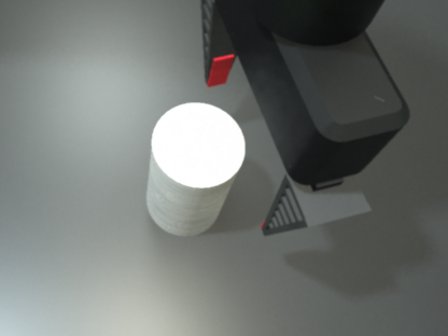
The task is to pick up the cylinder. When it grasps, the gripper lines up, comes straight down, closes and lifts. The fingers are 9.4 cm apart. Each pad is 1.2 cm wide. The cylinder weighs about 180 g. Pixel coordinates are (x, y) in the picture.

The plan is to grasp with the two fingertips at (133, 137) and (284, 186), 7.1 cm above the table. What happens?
It's held firmly, and lifts cleanly.
